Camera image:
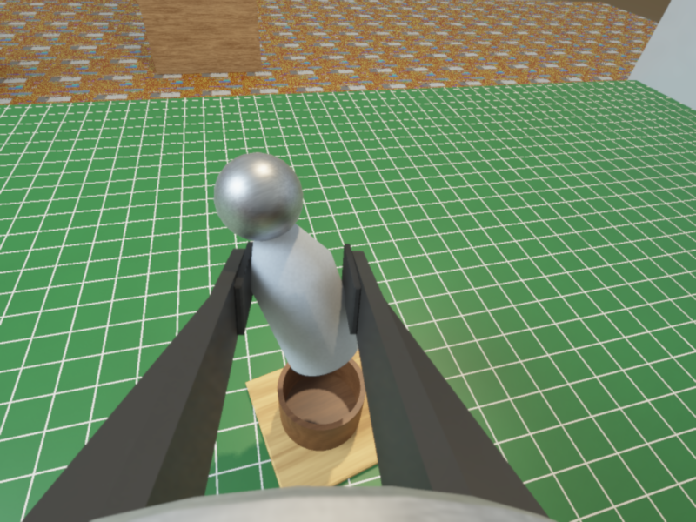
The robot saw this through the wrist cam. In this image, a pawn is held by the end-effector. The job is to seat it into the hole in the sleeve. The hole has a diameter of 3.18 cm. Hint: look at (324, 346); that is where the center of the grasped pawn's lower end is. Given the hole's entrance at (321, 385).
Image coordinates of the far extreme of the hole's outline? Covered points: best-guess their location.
(323, 351)

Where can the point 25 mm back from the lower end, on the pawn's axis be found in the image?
(300, 291)

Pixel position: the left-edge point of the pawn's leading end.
(289, 354)

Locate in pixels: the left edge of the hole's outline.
(282, 384)

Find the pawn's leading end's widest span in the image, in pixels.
74

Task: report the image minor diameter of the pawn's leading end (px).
48

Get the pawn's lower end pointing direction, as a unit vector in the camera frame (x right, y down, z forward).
[0.28, 0.82, 0.50]

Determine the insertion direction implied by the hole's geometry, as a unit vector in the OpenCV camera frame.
[-0.07, 0.70, 0.71]

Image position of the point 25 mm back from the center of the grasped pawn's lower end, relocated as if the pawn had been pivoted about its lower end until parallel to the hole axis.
(326, 301)

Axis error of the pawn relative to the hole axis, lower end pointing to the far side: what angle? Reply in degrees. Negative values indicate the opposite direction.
-14

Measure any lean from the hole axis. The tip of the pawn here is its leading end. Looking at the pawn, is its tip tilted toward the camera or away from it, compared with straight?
toward

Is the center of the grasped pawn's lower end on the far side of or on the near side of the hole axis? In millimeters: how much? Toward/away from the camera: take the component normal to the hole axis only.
0.4 mm to the near side

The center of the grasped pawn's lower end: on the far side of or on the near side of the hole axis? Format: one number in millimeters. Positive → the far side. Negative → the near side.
-0.4
